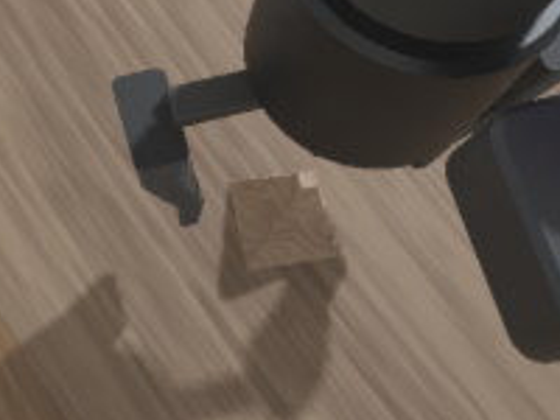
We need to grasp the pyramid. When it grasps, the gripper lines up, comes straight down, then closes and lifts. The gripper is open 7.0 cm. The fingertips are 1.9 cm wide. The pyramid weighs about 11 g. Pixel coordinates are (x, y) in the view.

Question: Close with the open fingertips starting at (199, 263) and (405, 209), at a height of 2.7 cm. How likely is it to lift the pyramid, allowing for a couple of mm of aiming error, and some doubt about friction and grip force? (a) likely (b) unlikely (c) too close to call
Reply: c
